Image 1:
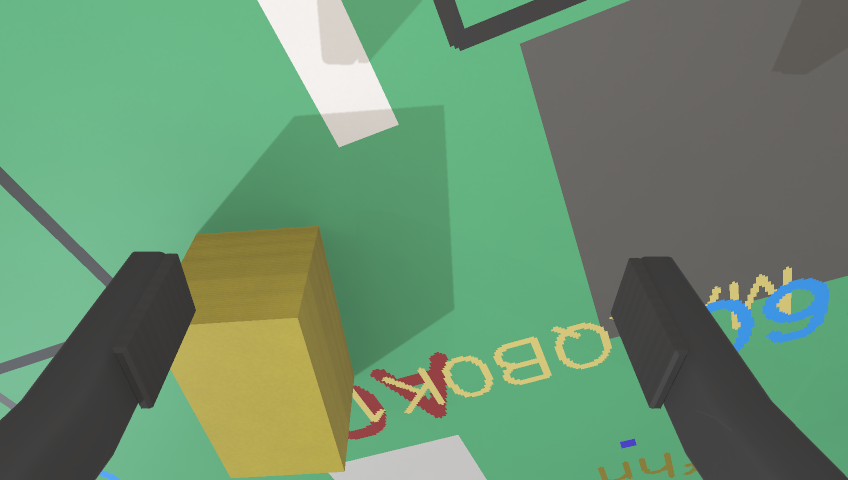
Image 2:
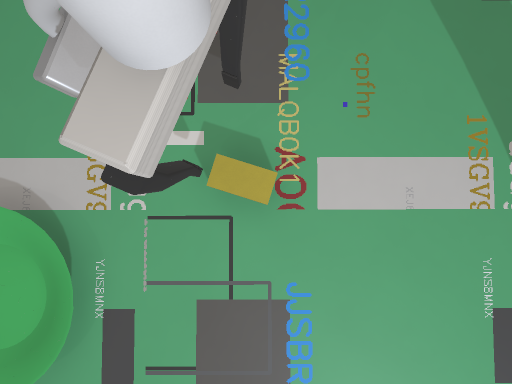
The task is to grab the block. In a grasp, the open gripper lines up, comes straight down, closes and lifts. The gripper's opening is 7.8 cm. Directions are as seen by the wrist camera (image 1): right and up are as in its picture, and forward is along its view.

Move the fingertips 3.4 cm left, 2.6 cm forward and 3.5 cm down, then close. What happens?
The fingers miss it, and close on air.

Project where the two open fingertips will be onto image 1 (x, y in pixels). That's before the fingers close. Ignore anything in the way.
(91, 424) and (433, 424)
